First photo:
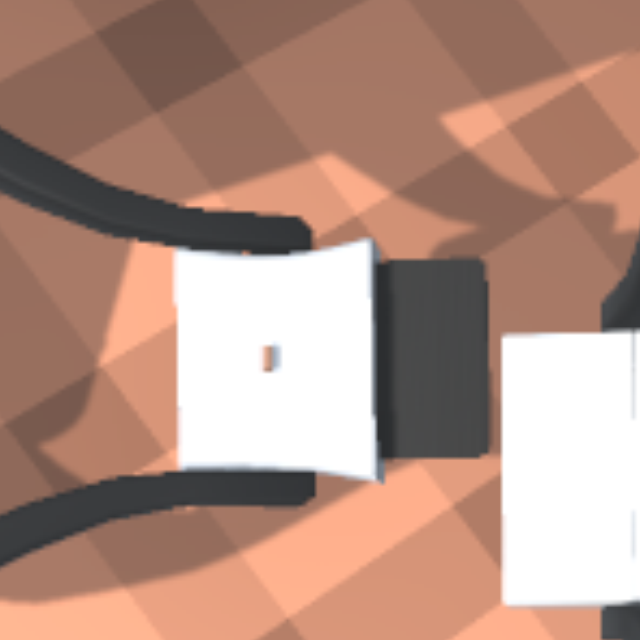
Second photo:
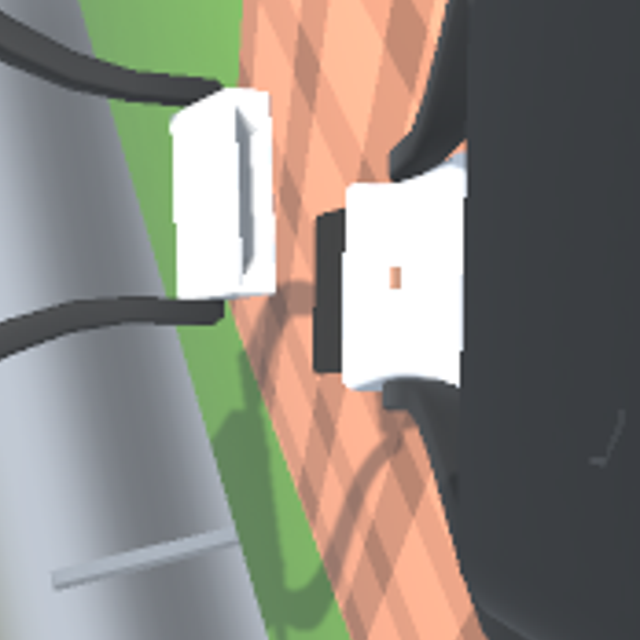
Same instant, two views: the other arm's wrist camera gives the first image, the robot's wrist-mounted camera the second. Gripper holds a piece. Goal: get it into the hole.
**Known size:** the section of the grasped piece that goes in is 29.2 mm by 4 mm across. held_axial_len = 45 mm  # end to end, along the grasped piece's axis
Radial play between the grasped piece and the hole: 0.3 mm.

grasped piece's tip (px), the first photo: [488, 359]
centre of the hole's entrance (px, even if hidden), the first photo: [504, 473]
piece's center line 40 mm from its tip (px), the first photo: [222, 367]
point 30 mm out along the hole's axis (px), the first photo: [291, 478]
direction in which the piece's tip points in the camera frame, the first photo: [1.00, -0.02, -0.07]
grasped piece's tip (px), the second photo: [322, 295]
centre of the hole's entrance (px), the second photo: [253, 191]
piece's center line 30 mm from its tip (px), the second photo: [418, 281]
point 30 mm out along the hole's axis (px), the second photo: [345, 163]
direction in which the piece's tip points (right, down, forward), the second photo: [-0.51, -0.01, 0.86]
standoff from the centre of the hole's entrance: 3 mm
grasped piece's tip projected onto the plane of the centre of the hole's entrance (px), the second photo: [313, 296]
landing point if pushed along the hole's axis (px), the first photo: [510, 358]

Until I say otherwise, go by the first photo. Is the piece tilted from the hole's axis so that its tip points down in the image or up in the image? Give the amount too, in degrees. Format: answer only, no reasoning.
0°

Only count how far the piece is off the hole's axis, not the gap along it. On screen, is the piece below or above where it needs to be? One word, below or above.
above

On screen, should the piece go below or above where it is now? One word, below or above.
below

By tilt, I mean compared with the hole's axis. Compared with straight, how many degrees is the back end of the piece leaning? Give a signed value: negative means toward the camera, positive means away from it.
-2°

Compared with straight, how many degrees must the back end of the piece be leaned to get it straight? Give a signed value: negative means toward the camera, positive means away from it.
+2°

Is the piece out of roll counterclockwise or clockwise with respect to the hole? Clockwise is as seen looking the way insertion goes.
clockwise

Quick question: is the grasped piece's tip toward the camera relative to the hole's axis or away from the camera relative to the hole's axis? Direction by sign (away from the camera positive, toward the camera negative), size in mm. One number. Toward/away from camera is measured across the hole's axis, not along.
16
